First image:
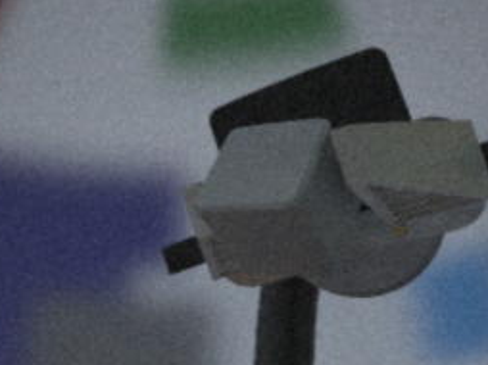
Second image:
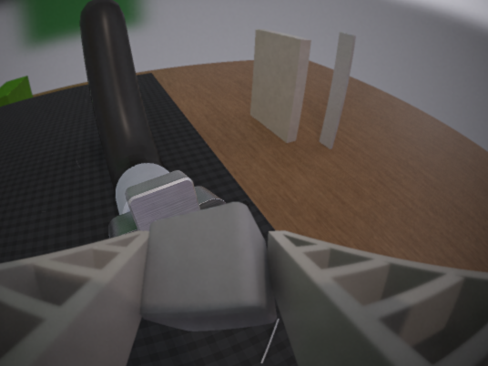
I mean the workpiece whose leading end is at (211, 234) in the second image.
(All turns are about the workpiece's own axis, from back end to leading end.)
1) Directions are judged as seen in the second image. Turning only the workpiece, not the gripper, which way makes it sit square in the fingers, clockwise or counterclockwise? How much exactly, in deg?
Clockwise, 22°

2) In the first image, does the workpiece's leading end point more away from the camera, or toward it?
Toward

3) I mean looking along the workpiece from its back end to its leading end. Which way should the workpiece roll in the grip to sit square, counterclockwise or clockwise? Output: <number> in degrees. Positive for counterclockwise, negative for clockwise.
-22

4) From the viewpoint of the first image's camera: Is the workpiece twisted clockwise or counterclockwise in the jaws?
Clockwise
